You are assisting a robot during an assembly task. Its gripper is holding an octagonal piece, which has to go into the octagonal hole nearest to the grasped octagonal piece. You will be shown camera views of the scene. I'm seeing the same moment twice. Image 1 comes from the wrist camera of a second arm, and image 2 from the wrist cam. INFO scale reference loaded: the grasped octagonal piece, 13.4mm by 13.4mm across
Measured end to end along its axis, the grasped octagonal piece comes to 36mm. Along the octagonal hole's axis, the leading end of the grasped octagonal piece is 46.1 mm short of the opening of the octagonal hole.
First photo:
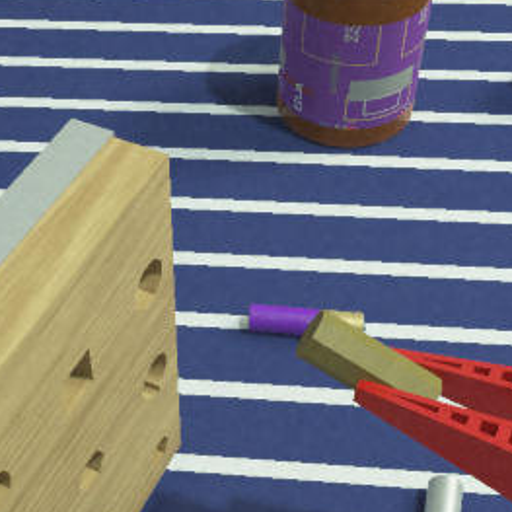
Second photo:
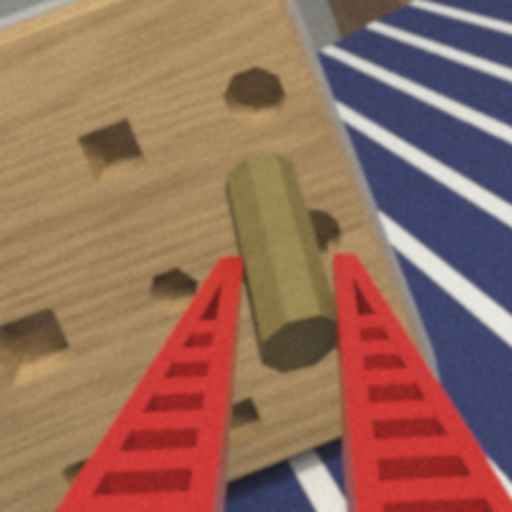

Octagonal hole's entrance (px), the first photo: (148, 284)
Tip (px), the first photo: (309, 332)
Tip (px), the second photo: (259, 178)
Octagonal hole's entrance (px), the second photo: (255, 96)
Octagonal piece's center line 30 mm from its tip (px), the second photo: (293, 311)
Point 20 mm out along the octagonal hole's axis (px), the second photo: (251, 130)
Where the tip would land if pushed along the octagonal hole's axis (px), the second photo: (266, 89)
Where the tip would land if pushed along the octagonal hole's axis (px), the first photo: (154, 275)
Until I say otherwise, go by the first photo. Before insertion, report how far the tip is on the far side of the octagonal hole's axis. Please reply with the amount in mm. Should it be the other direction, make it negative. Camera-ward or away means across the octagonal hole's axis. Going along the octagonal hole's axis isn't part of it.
1.7
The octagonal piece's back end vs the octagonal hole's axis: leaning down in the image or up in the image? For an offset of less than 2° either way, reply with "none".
Down
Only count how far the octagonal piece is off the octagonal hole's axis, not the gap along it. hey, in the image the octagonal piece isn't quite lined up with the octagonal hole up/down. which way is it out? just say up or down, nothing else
up
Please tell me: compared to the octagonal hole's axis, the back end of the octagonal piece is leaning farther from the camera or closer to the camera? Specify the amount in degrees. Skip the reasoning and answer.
Farther, 22°
